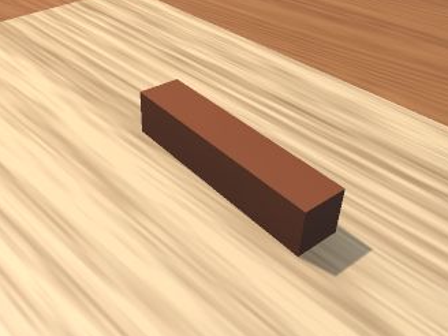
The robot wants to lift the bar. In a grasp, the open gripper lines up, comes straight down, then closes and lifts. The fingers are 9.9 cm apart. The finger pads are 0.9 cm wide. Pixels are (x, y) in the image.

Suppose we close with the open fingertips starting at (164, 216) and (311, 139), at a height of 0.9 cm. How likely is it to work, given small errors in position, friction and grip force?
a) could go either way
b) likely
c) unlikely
b
